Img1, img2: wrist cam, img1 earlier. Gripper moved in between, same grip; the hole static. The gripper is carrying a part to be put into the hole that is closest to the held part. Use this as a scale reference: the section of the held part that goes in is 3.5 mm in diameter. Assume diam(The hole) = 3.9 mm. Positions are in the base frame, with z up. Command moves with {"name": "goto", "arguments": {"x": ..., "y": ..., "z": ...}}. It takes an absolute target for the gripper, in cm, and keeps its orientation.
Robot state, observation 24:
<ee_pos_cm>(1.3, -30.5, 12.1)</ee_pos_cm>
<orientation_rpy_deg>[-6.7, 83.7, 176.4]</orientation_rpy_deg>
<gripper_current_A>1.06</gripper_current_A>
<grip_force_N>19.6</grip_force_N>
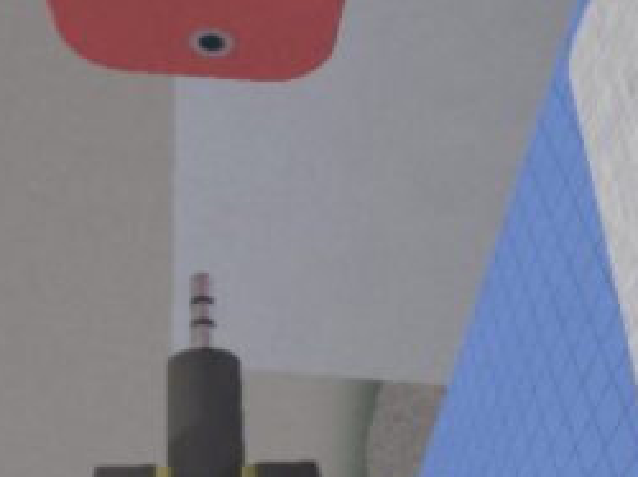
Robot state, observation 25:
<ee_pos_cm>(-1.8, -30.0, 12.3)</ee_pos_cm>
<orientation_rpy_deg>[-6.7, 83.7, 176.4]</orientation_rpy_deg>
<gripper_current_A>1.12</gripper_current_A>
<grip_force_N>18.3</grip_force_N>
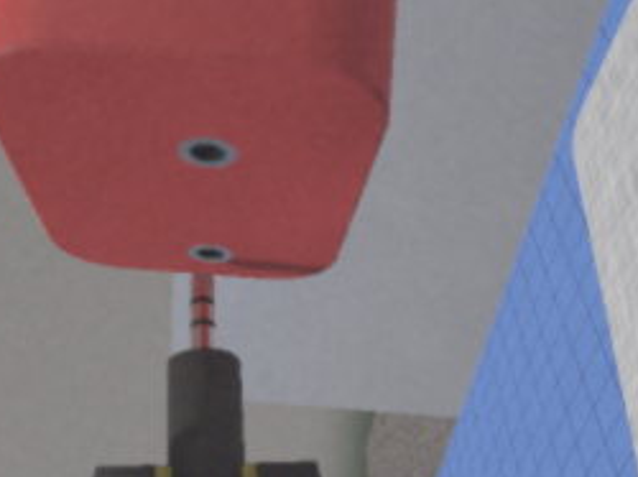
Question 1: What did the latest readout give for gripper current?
1.12 A
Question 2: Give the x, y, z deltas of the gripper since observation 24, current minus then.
(-3.1, 0.5, 0.2)
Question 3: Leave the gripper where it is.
{"name": "goto", "arguments": {"x": -1.8, "y": -30.0, "z": 12.3}}
